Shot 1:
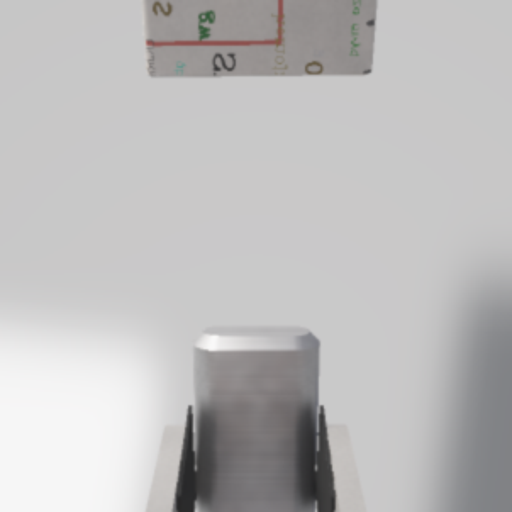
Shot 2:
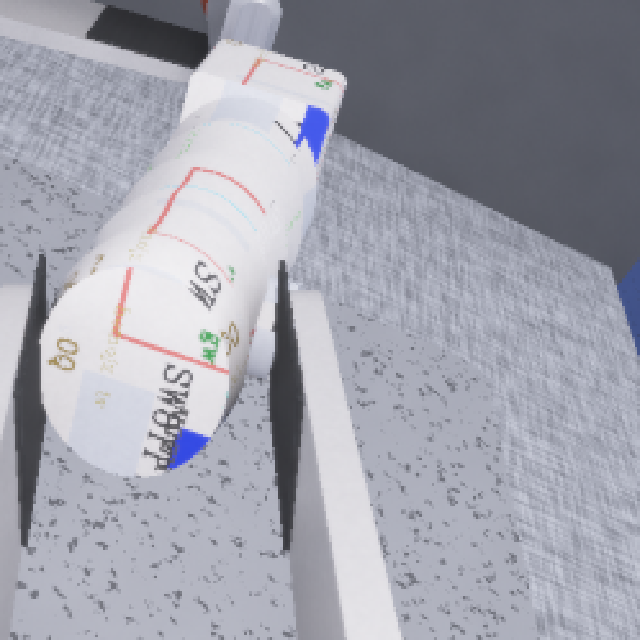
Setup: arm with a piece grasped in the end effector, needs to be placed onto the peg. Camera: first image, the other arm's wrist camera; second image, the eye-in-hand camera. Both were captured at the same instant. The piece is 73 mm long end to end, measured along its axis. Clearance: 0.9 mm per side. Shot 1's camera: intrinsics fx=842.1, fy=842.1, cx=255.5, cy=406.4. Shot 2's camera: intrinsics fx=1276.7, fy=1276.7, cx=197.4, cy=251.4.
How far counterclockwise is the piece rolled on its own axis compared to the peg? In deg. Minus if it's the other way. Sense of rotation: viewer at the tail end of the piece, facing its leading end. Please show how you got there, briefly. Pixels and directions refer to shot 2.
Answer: Across its leading end, its midline runs from (196, 131) to (320, 170)
Matched to the peg, that would run from (196, 129) to (319, 172)
So it's rolled about 2° counterclockwise
=> 2

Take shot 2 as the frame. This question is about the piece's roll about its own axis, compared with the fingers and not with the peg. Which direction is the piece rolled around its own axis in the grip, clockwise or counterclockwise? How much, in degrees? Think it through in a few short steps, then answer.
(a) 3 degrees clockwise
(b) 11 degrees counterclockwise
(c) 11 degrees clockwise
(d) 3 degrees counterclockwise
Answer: Across its leading end, its midline runs from (196, 131) to (320, 170)
Square in the fingers, that would run from (194, 143) to (322, 159)
So it's rolled about 11° clockwise
=> c

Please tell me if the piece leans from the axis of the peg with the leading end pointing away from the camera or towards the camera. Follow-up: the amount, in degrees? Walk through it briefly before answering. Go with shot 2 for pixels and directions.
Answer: Leading end at (258, 151)
50 mm back along its center line: (180, 287)
If it were straight, that would be at (278, 316)
The difference has a component of 32.1 px towards the camera
At about 6.36 px/mm, that's 32.1 / 6.36 = 5.0 mm
Its tail end leans asin(5.0 / 50) = 6° that way, so its leading end points away from the camera
=> 6 degrees away

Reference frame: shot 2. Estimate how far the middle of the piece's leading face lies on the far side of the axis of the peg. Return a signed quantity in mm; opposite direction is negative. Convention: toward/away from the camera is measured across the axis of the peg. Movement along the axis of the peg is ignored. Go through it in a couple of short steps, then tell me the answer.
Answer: Shot 2: leading end at (258, 151), peg at (246, 47)
Shot 1: leading end at (257, 58), peg at (255, 331)
Let g be the gap along the axis, d the offset away from shot 2's camera, and s the offset to the right in shot 2
s ≈ -0.1 mm
In shot 2 it looks 17.1 mm out along the axis: 0.37 g + 0.93 d = 17.1
In shot 1 it looks 44.2 mm out along the axis: 0.96 g + 0.1 d + 0.26 s = 44.2
Solving: g = 46.1 mm, d = 0.1 mm
=> 0.1

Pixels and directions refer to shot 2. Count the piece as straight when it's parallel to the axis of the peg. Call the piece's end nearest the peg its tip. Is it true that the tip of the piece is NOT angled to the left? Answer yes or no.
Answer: yes
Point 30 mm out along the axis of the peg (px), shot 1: (255, 159)
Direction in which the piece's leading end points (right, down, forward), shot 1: [0.00, 0.80, 0.60]
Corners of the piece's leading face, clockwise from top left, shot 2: (219, 35), (349, 74), (293, 259), (174, 220)
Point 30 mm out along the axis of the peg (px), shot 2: (253, 110)
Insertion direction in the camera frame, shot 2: [-0.01, -0.51, 0.86]
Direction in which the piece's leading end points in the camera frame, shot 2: [0.25, -0.43, 0.87]
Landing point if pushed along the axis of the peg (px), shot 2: (245, 49)
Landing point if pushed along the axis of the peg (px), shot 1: (257, 331)
